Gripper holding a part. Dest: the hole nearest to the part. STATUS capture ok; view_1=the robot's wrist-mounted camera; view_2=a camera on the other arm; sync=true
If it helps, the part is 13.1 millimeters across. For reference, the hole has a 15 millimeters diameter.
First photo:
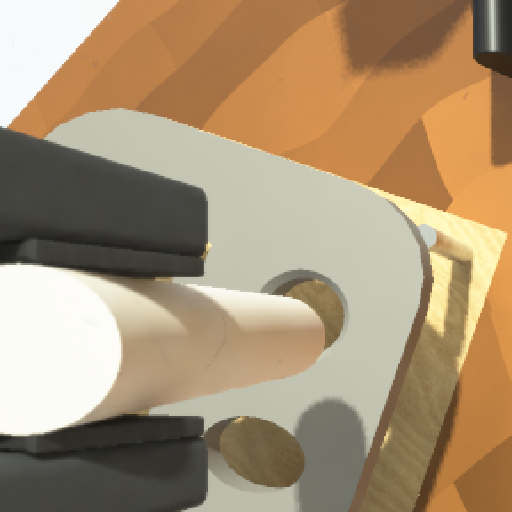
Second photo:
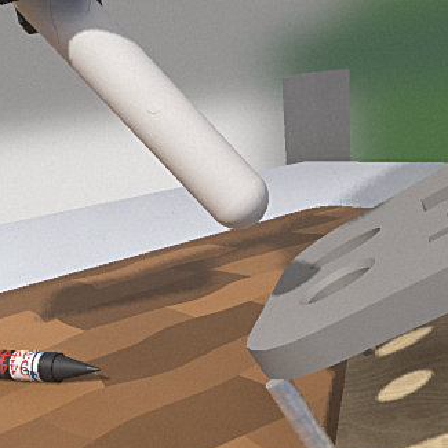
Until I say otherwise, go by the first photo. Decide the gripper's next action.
Tilt the part's rear end 10.5° away from the camera, pivoting on its tip. Move the part 3.7 mm up in the image and 6.8 mm away from the camera. Then push it straight in.
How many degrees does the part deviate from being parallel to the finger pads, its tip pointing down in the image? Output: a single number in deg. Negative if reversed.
-1.4
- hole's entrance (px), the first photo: (301, 316)
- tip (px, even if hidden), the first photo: (290, 336)
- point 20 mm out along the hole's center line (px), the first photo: (248, 311)
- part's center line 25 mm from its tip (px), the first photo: (245, 338)
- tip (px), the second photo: (258, 220)
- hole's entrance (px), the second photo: (335, 281)
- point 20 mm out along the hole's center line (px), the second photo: (285, 201)
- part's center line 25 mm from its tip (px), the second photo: (178, 135)
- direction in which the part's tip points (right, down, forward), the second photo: [0.69, 0.72, 0.07]
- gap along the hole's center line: 19.4 mm
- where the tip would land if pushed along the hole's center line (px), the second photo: (305, 295)
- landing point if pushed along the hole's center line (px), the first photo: (336, 338)
